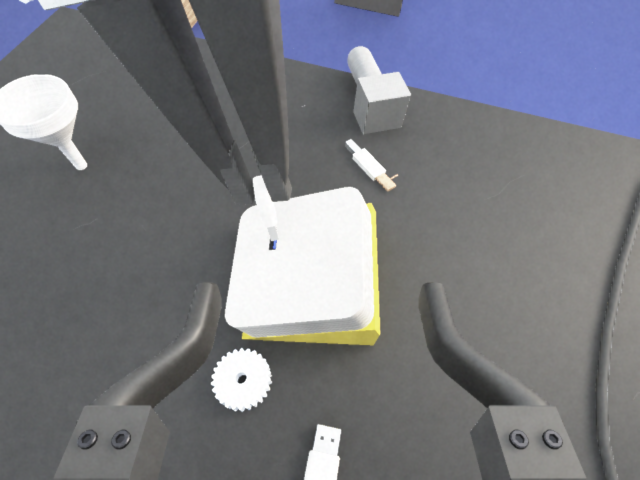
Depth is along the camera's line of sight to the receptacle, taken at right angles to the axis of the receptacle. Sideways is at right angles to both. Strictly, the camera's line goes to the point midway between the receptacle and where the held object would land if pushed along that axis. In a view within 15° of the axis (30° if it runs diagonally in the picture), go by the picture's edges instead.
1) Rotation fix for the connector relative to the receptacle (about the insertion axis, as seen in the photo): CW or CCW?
CW
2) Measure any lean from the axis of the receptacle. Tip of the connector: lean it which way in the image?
Right
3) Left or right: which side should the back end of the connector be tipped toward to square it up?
Left
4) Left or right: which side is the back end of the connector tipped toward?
Right
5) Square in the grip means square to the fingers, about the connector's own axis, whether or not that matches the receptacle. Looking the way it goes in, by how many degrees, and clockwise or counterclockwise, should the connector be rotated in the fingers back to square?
It should be rotated 17° clockwise back to square.
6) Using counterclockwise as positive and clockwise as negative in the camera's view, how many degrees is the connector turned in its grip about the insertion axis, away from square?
+17°
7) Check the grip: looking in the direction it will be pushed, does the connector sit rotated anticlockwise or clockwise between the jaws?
It sits rotated anticlockwise between the jaws.
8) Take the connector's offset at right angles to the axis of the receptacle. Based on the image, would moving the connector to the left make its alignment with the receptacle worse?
No
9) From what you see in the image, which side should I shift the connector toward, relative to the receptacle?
The left
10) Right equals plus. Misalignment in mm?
3 mm
